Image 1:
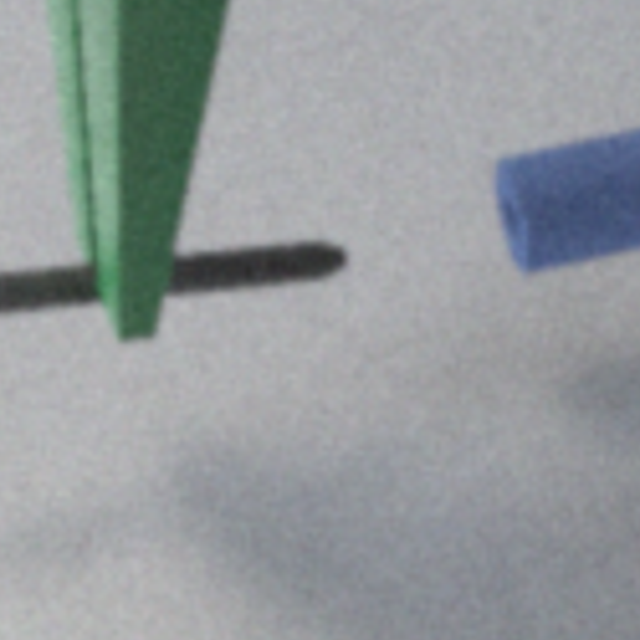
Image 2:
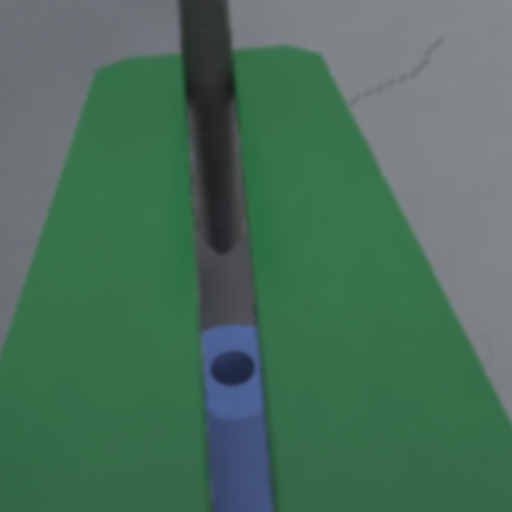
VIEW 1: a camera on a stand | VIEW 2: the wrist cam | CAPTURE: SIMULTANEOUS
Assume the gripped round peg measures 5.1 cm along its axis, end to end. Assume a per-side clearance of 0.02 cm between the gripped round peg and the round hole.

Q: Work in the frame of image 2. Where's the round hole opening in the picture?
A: (232, 368)

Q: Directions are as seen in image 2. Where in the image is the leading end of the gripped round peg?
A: (222, 245)

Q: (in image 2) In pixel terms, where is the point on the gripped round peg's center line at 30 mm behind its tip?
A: (207, 50)

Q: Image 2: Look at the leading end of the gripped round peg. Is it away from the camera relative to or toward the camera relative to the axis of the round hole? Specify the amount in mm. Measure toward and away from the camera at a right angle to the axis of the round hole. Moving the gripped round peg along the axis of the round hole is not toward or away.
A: away, 1 mm

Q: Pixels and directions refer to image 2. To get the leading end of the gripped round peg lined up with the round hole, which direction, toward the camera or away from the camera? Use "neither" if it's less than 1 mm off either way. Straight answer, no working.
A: neither

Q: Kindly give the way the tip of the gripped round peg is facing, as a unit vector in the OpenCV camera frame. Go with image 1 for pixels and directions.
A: [0.93, -0.14, 0.33]

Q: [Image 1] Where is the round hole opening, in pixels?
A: (510, 216)

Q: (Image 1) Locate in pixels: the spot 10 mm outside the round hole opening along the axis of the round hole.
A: (424, 235)

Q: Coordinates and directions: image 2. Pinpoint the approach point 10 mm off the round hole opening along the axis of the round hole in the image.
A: (227, 308)

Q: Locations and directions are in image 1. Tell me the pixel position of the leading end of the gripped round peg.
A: (344, 258)

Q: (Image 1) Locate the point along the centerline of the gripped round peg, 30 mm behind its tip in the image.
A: (76, 285)

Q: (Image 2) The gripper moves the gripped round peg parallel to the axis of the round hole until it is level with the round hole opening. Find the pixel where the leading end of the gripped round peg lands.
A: (232, 363)

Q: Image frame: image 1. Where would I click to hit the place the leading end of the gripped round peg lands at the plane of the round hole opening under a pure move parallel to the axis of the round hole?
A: (511, 221)

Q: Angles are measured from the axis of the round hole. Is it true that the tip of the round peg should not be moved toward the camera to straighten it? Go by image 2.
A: No

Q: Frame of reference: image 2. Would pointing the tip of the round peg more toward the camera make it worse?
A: No

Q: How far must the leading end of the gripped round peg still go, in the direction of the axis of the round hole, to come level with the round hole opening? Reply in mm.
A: 19 mm

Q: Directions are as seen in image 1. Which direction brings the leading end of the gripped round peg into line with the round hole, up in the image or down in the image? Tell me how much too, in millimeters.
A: up, 1 mm
